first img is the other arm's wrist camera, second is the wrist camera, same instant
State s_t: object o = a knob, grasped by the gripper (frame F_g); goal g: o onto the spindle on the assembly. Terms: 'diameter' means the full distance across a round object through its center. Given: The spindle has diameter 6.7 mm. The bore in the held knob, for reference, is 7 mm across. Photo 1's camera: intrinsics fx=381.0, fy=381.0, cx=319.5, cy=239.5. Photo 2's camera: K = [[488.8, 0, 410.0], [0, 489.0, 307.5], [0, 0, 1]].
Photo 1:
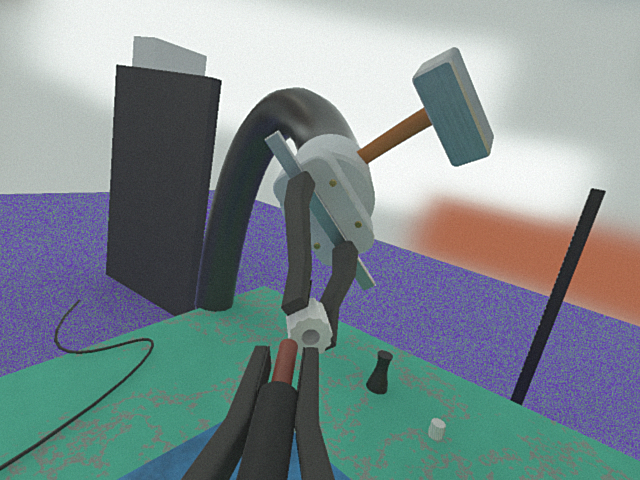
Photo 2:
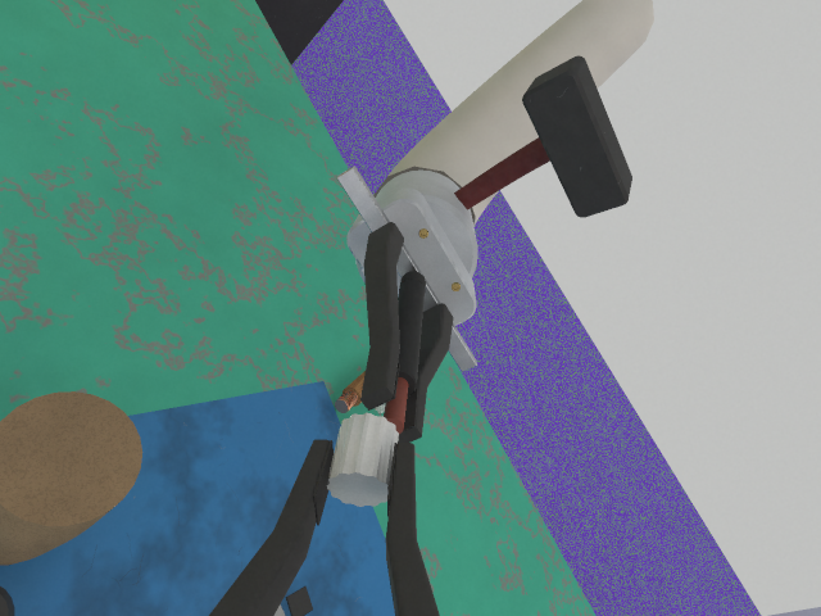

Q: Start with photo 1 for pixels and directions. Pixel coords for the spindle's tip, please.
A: (288,345)
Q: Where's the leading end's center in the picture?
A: (310,337)
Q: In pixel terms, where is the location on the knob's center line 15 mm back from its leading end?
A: (306,318)
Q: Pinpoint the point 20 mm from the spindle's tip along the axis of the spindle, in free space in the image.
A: (295,312)
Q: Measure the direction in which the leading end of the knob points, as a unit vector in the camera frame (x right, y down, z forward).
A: [0.14, 0.28, -0.95]
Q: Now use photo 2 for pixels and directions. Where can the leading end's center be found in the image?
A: (369,431)
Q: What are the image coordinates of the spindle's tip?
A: (392,426)
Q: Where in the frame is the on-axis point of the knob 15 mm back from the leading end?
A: (360,479)
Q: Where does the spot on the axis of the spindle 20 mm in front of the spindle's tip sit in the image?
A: (385,475)
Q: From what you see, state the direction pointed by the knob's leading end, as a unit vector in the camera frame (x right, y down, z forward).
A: [0.09, -0.65, 0.76]
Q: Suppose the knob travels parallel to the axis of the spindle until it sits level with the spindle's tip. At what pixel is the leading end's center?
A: (372,413)
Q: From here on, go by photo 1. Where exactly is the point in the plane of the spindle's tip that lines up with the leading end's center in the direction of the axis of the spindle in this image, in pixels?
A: (308,352)
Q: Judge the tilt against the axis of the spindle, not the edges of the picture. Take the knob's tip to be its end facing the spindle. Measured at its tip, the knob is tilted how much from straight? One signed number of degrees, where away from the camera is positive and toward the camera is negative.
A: -11°
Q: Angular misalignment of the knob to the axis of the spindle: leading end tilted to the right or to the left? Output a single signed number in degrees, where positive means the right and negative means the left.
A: 10
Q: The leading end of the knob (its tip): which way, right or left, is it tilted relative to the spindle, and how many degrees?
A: Right, 10°
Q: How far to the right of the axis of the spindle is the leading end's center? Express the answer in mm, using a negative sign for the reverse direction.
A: 7
